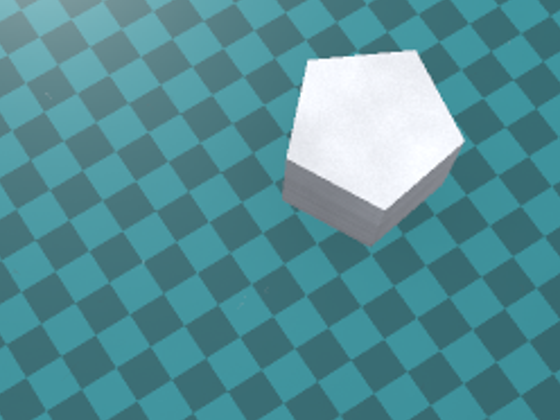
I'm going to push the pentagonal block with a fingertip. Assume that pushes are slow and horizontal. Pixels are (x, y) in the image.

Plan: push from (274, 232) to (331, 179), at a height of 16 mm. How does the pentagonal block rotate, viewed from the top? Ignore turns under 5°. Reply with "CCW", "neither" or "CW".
neither
